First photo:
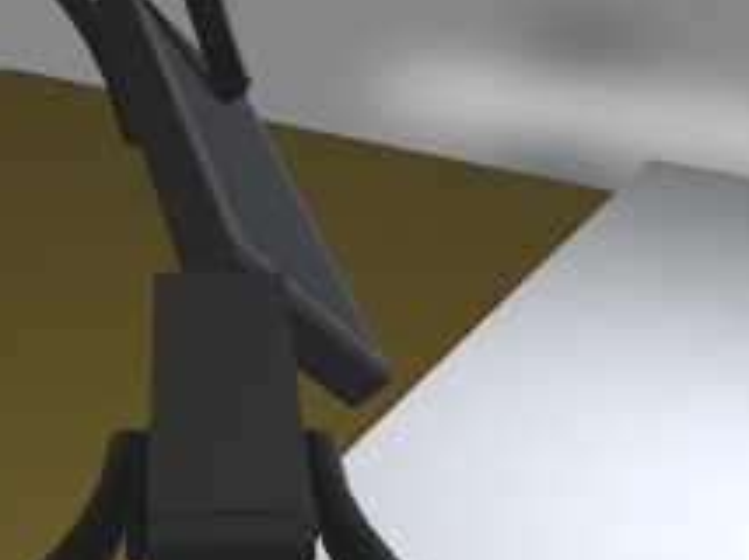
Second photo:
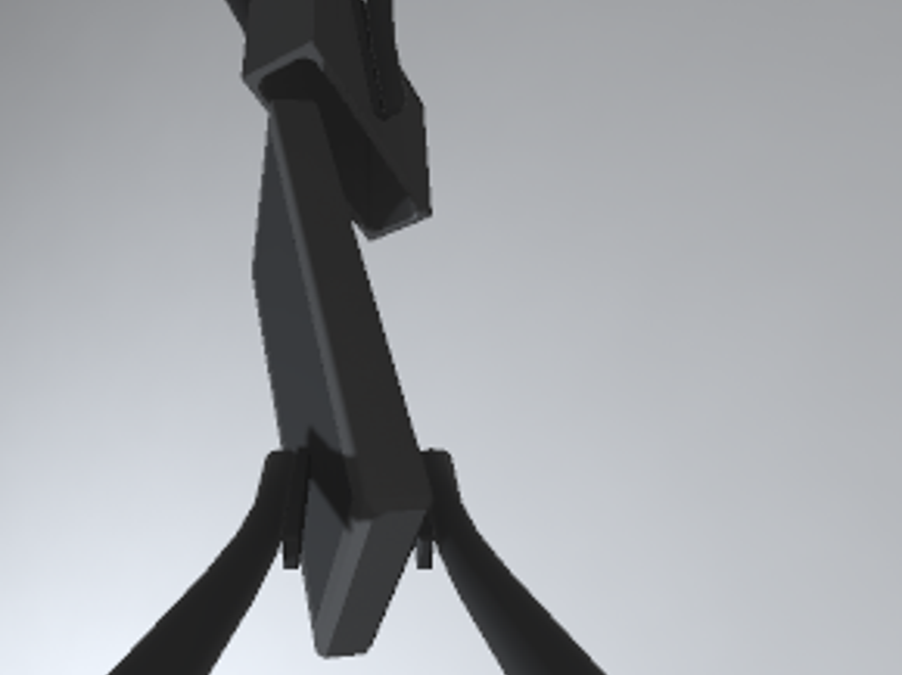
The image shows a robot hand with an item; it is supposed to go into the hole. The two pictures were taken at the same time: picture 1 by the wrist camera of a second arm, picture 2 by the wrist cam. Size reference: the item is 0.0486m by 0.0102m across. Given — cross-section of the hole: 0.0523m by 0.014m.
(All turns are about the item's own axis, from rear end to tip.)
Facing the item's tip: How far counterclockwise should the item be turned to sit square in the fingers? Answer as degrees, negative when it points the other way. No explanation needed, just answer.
-10.7
